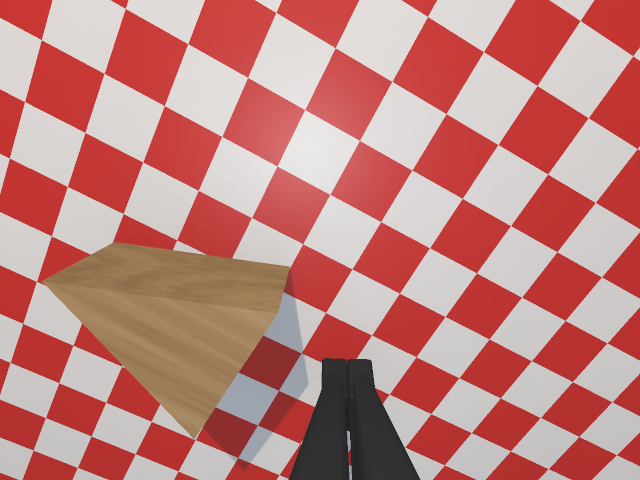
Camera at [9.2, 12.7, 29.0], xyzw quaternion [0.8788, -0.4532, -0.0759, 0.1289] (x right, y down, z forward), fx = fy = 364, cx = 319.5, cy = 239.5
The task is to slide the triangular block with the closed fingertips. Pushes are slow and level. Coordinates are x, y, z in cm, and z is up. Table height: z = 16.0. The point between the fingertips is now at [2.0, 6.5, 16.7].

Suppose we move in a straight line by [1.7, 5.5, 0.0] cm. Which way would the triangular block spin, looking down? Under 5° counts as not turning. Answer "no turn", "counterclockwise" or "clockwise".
counterclockwise
